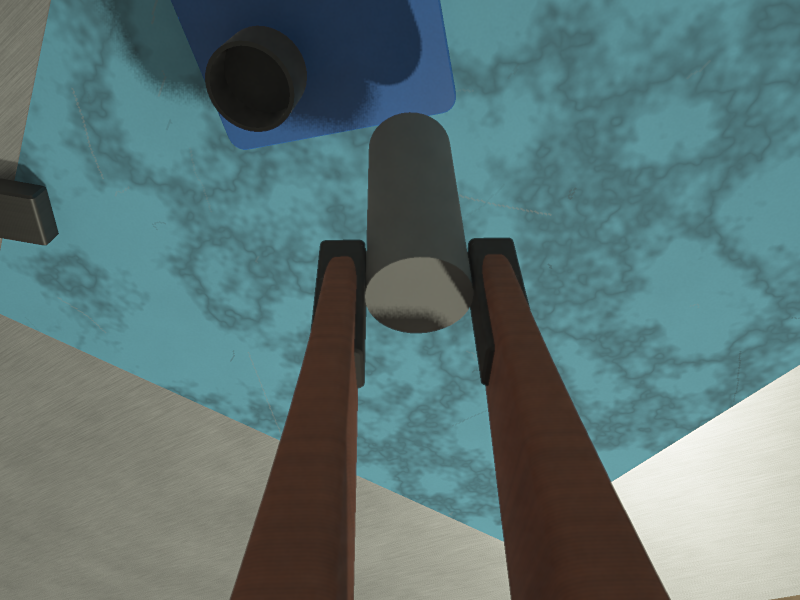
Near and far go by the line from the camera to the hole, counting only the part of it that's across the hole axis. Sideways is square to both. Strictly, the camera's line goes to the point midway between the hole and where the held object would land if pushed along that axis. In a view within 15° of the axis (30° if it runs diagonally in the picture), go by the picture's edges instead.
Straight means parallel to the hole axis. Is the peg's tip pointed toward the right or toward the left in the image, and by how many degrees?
Toward the left, 10.0°

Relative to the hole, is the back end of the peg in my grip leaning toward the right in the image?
Yes

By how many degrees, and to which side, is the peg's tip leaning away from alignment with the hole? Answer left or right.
10.0 degrees, left

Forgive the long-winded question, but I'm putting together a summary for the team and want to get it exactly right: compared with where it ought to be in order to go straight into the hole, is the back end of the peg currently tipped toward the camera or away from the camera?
Away

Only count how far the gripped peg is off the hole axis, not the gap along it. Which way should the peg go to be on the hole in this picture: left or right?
left

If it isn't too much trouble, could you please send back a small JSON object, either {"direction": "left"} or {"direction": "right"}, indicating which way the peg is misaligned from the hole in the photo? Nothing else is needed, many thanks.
{"direction": "right"}

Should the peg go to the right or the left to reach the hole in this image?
The left
